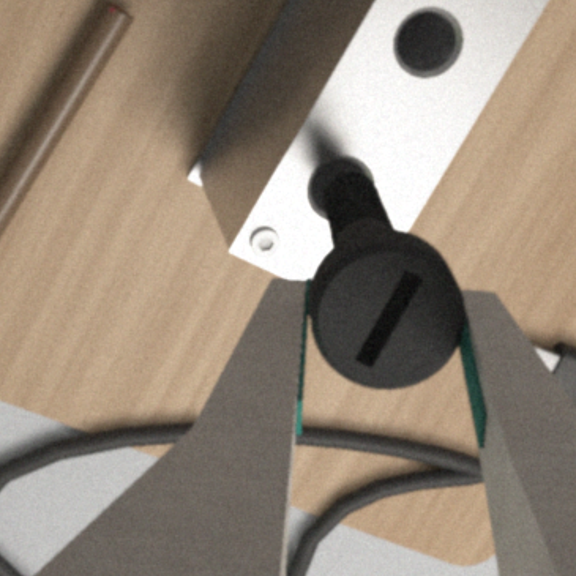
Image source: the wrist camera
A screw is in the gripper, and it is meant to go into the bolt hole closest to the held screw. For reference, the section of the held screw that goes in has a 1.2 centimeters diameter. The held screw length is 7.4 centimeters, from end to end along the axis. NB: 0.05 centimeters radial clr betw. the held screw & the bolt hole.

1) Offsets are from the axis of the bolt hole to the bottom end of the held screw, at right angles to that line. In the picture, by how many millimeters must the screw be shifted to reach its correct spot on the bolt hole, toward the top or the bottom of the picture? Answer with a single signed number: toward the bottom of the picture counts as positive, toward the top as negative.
+1.0 mm
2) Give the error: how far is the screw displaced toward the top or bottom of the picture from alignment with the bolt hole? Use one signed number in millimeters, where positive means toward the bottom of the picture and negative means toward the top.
-1.0 mm
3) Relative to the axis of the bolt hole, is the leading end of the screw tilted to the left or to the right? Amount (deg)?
Right, 11°
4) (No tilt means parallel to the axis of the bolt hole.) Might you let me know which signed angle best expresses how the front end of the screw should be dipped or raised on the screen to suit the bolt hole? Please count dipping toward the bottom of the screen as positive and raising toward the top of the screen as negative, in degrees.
-7°
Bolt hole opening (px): (340, 189)
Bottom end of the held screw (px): (350, 197)
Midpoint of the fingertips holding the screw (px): (381, 295)
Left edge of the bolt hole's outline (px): (311, 191)
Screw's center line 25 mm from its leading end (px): (360, 229)
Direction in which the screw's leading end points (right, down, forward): [0.03, -0.19, 0.98]
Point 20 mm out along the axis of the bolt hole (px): (366, 223)
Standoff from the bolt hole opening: 7.9 mm
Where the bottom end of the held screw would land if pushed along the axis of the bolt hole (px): (341, 185)
